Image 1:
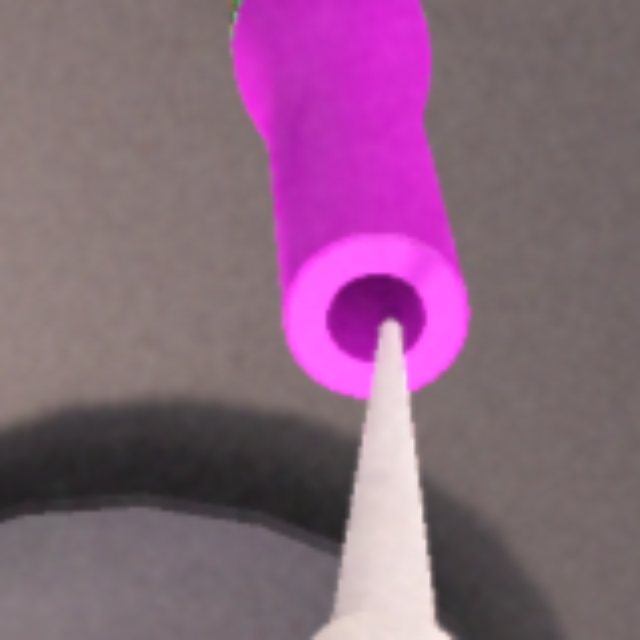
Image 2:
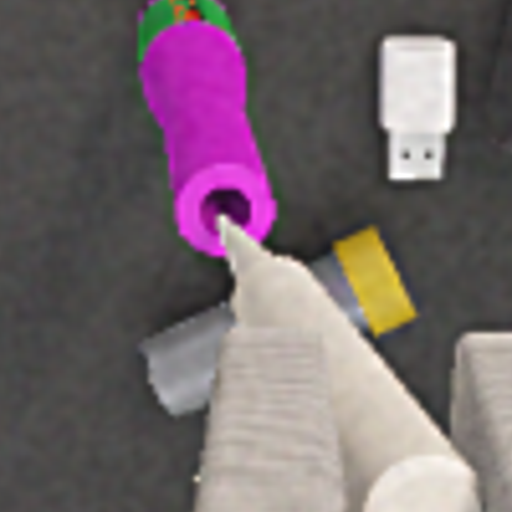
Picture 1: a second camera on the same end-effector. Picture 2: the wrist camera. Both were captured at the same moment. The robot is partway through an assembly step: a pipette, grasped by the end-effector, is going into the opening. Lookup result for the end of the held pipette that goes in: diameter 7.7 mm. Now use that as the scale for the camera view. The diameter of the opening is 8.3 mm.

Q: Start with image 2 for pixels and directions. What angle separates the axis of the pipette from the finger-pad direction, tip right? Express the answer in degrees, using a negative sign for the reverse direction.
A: -8.1

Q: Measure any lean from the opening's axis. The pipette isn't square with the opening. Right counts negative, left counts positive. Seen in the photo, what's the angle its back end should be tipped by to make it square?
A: 6.4°

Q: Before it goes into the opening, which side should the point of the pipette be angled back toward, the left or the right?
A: It should be angled back toward the right.

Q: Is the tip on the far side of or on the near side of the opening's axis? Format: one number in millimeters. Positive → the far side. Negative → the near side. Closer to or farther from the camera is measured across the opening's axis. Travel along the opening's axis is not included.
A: 0.0

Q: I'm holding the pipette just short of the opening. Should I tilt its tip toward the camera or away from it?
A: Toward the camera.

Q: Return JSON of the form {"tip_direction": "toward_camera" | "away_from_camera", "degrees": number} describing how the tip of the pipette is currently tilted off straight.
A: {"tip_direction": "away_from_camera", "degrees": 8.1}
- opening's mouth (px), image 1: (376, 318)
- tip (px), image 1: (390, 328)
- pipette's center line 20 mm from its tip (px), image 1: (387, 477)
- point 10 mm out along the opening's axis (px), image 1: (385, 371)
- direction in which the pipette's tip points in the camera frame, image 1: [0.17, -0.54, 0.83]
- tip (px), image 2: (220, 219)
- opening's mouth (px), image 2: (225, 211)
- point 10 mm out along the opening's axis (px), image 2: (231, 238)
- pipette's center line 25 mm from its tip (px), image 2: (251, 264)
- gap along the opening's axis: 2.5 mm
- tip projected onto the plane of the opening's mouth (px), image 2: (219, 213)
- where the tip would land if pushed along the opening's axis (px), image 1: (388, 315)
